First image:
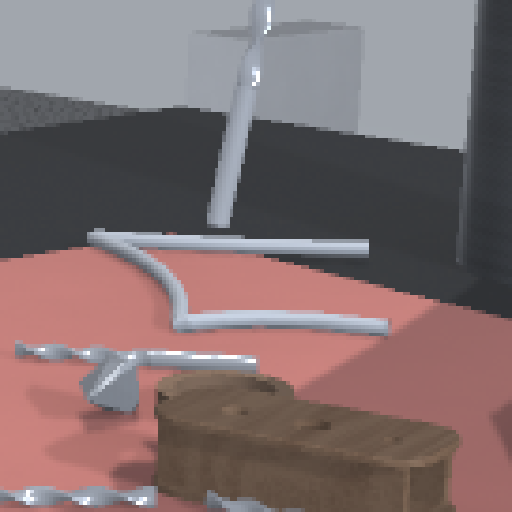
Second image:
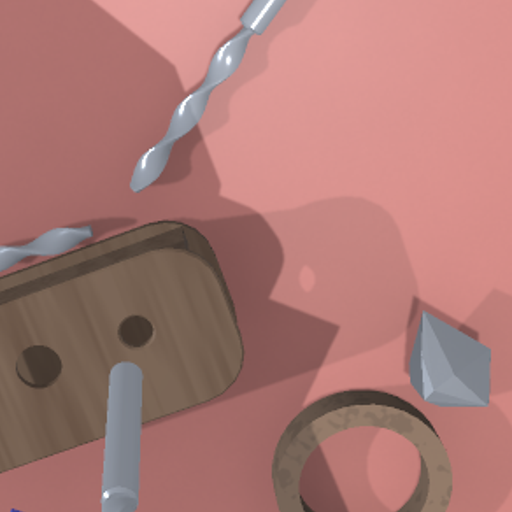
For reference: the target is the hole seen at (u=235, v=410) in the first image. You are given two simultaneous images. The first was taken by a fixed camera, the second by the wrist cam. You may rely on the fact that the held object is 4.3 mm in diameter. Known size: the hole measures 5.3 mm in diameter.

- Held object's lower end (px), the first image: (216, 226)
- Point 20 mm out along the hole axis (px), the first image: (240, 310)
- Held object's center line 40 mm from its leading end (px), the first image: (263, 8)
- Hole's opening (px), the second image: (136, 332)
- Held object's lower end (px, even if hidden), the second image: (126, 373)
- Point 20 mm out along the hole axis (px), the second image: (138, 381)
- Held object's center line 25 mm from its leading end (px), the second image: (120, 496)
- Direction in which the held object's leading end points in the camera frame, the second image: [0.04, -0.45, 0.89]
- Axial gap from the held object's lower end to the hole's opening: 37.6 mm
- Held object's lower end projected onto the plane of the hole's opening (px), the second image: (125, 281)
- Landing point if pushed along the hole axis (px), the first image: (208, 419)
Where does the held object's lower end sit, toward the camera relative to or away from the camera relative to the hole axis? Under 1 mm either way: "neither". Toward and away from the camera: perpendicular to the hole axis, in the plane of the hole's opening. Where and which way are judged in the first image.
Toward
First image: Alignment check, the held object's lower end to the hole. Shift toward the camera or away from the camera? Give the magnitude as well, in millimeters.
Away, 6.9 mm
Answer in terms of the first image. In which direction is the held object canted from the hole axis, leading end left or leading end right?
Left
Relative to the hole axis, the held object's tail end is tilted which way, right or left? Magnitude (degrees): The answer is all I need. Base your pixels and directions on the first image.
Right, 10°
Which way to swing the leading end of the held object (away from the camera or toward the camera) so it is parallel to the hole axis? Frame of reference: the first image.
Away
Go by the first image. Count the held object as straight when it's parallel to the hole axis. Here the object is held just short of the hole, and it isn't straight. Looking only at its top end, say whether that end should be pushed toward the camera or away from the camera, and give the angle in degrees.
Toward the camera, 6°
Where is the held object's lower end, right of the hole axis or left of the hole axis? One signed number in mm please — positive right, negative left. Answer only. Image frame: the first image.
-5.2
